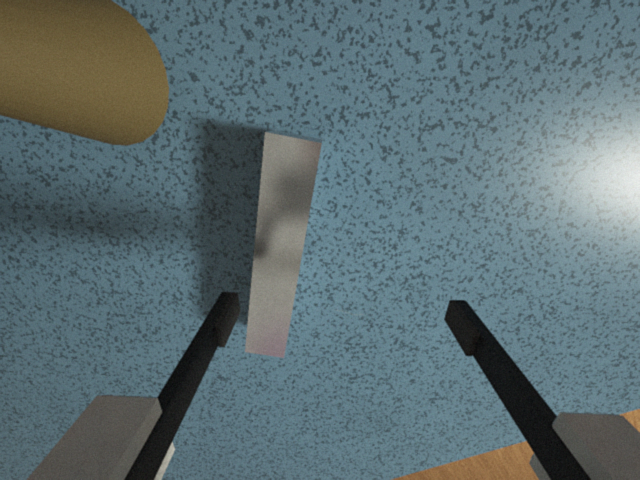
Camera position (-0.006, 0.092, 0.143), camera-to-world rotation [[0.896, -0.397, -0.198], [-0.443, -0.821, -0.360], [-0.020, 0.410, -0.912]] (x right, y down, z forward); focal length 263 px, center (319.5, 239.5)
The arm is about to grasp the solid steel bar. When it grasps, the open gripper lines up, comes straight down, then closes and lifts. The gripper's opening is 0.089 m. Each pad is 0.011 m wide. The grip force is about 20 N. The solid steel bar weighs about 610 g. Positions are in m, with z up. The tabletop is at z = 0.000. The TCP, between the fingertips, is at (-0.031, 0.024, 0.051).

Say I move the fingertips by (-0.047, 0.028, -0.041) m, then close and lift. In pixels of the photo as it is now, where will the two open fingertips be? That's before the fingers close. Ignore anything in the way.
(164, 250) and (320, 255)

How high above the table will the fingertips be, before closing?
0.010 m

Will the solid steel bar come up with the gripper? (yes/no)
yes
